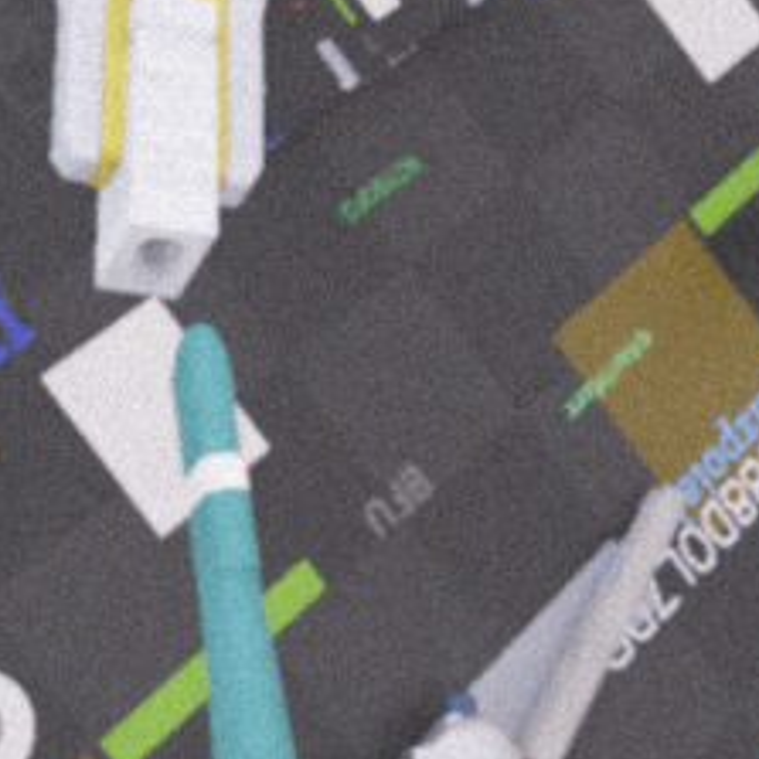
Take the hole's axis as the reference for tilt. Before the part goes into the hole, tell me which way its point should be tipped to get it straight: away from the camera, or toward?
Away
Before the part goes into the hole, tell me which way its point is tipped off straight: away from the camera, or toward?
Toward
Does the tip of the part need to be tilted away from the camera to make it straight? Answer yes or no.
yes
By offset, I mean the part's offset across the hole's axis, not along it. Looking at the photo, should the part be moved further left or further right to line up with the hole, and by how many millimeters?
Further left, 3.5 mm
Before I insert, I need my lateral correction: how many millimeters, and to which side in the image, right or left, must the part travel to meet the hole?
3.5 mm, left
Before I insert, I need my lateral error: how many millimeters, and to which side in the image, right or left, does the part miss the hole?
3.5 mm, right
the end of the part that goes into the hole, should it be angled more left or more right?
right
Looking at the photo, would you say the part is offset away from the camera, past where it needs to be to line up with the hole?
Yes
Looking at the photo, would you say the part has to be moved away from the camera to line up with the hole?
No
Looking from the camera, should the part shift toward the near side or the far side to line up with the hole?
Near side
